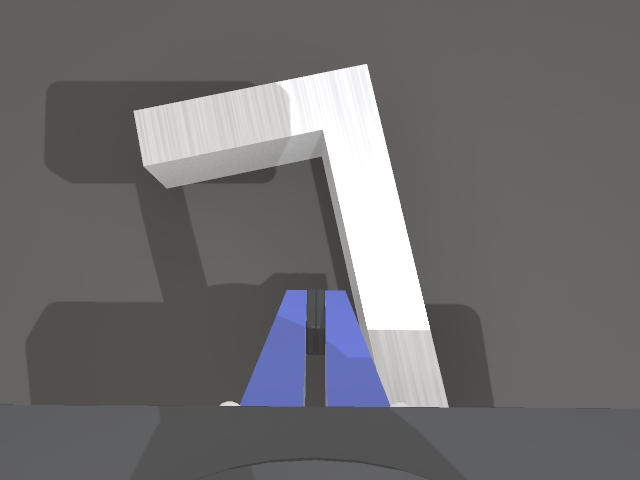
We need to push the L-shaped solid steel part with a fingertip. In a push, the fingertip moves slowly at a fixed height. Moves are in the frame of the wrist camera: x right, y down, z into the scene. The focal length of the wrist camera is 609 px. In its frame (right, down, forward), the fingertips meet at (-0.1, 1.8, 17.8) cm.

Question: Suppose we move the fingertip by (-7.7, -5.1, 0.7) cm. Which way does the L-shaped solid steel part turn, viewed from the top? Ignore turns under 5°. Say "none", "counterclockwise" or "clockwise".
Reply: none

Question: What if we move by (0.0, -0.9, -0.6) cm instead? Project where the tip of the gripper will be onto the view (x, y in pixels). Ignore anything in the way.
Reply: (315, 273)

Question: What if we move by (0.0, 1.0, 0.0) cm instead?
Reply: (315, 335)
